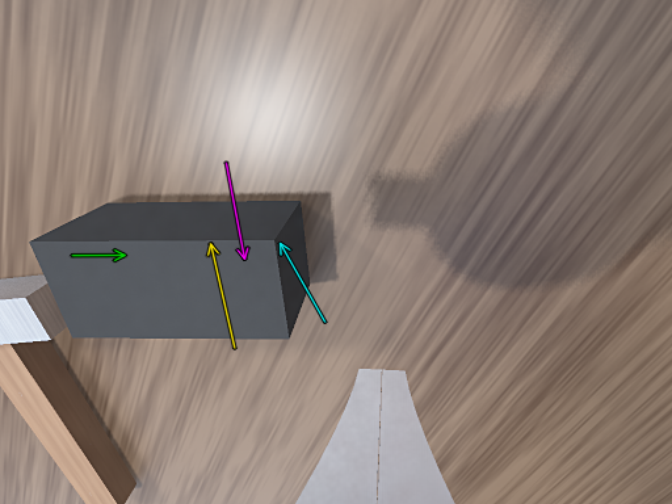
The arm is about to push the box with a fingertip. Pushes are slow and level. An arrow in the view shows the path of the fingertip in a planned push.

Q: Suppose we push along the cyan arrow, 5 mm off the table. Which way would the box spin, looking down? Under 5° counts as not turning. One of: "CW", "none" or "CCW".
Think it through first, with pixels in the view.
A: The push goes from (325, 322) to (280, 243).
In the view, it goes mostly up.
The center of mass is at (191, 266). Projected to the push's height, it's at (208, 249).
The push's line passes right of the center of mass.
Pushing up, right of the center of mass, turns it counterclockwise.
Answer: CCW
